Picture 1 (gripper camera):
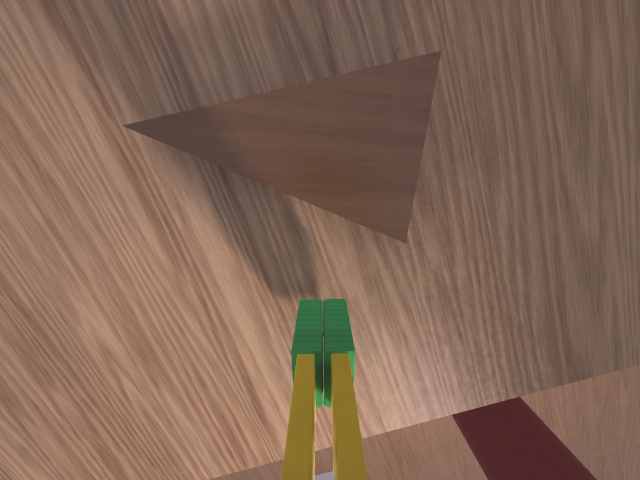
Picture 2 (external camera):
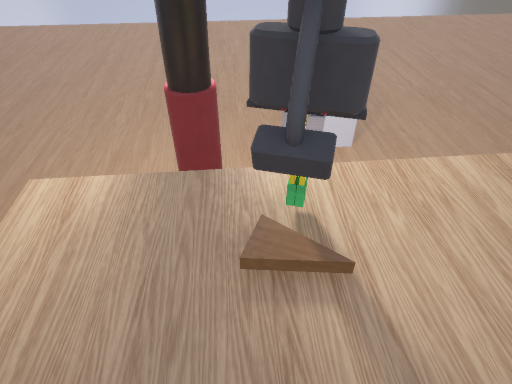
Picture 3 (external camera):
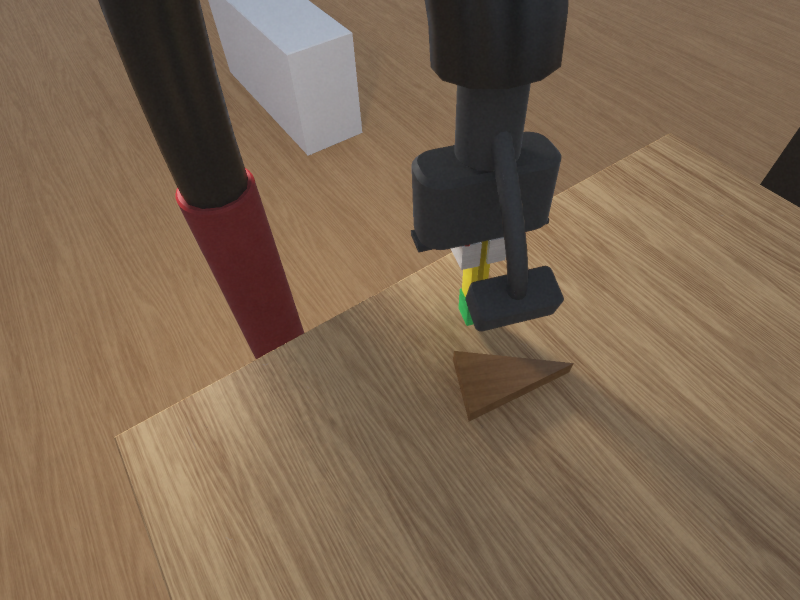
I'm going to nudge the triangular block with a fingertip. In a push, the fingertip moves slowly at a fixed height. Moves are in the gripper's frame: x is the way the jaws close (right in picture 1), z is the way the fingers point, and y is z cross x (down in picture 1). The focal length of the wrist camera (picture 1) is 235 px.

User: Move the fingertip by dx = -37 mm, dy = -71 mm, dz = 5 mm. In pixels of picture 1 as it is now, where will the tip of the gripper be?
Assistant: (216, 140)

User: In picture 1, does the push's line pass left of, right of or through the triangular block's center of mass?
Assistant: Left of it

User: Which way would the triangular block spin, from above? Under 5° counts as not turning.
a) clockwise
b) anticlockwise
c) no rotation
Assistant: a

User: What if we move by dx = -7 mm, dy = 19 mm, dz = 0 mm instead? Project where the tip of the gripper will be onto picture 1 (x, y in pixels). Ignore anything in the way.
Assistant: (308, 359)

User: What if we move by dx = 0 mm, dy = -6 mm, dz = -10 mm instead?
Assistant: (322, 327)

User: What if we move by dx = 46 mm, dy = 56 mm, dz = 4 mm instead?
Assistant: (414, 411)
